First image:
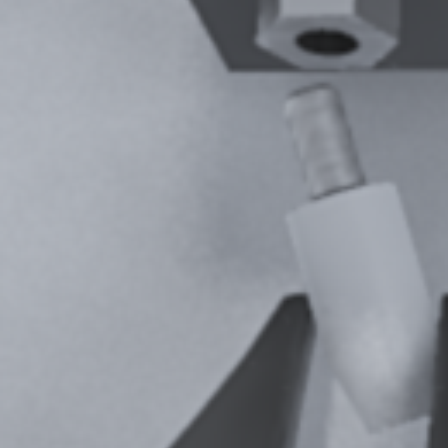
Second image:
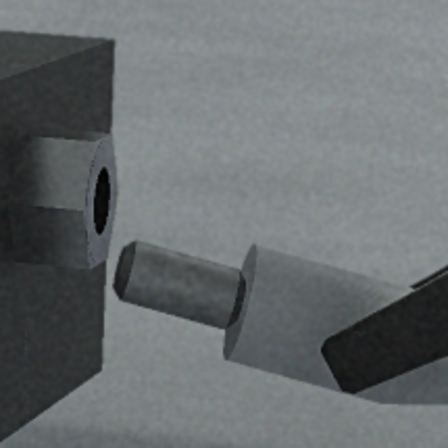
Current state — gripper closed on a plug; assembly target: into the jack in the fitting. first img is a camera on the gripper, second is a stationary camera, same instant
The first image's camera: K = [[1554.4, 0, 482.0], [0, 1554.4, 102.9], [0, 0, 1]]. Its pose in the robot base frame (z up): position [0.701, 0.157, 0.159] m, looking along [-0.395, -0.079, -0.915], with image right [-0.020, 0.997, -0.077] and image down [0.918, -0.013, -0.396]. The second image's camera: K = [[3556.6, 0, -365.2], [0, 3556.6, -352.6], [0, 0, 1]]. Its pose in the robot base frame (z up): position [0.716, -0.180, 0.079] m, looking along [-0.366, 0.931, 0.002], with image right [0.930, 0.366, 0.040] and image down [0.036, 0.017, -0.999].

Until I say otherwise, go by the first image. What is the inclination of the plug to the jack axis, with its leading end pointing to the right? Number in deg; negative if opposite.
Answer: -20

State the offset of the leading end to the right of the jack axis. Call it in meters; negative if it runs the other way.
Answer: -0.0014

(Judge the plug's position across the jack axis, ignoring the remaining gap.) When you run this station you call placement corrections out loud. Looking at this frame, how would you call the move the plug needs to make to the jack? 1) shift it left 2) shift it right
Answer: 2

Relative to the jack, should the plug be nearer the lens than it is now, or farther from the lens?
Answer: Nearer

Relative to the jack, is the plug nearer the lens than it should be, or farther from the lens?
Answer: Farther

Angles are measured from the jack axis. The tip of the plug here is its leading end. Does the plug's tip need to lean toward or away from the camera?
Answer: It needs to lean away from the camera.

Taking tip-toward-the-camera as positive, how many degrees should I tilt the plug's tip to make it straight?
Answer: -10 degrees
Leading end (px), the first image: (308, 90)
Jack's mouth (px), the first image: (327, 42)
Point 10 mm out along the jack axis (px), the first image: (320, 144)
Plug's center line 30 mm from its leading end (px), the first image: (399, 401)
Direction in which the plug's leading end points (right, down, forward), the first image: [-0.29, -0.94, 0.19]
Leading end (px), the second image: (118, 267)
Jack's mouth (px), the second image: (101, 201)
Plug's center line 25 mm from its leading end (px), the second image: (395, 345)
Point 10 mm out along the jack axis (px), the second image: (212, 211)
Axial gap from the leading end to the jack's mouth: 0.0024 m
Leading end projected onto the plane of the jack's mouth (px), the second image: (91, 265)
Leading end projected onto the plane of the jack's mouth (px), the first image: (309, 67)
